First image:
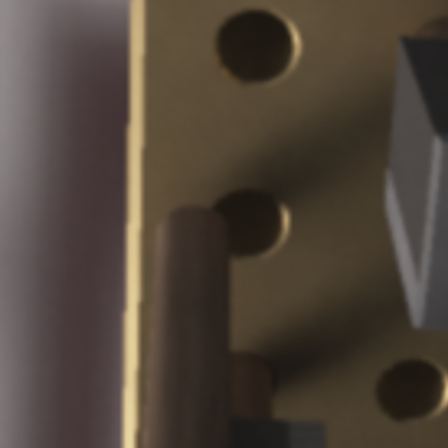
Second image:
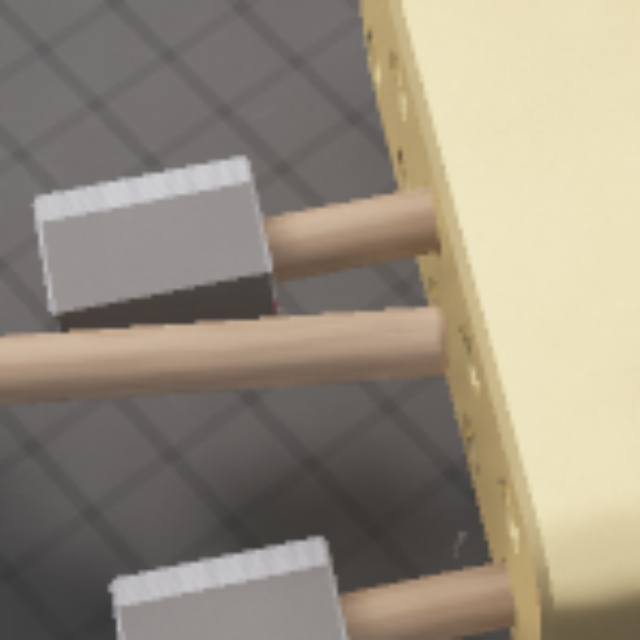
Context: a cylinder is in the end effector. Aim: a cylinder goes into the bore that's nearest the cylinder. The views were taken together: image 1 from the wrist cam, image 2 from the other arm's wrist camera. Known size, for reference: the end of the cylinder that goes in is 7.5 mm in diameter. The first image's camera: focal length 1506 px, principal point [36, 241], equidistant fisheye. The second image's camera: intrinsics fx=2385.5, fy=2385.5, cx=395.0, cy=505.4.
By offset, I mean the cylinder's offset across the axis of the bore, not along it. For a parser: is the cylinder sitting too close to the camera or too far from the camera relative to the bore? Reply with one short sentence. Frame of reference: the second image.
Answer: It is too close to the camera.

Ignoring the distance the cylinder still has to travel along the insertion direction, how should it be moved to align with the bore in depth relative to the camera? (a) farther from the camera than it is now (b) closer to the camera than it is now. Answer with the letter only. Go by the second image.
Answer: a

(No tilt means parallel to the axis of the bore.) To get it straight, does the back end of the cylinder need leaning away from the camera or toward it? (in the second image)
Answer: Toward the camera

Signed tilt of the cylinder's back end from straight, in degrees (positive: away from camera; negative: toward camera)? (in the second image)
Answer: +5°

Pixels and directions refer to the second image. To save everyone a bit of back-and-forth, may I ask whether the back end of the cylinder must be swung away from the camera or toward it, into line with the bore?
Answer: Toward

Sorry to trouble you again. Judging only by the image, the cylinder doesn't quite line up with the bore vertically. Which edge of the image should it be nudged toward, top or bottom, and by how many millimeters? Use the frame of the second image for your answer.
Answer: Bottom, 2.8 mm

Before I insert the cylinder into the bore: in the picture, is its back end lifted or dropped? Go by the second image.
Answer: Lifted

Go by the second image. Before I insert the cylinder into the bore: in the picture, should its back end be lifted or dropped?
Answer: Dropped
